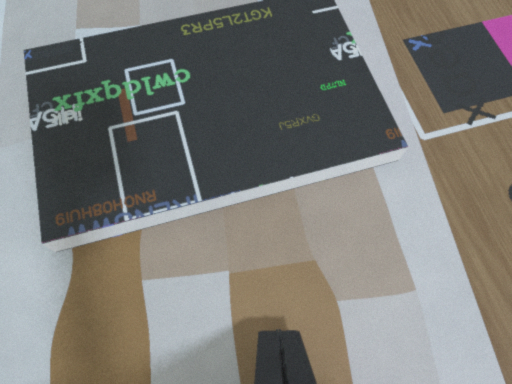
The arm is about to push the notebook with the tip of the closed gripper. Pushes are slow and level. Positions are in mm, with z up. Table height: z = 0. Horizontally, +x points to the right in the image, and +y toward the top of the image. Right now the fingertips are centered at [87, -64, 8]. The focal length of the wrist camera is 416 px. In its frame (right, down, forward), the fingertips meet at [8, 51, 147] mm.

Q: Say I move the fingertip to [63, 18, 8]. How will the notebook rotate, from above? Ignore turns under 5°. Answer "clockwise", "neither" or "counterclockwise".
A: neither

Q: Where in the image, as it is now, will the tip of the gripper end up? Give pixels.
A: [218, 137]

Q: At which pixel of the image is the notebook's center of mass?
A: [207, 104]

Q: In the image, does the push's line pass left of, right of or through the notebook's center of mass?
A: Through it
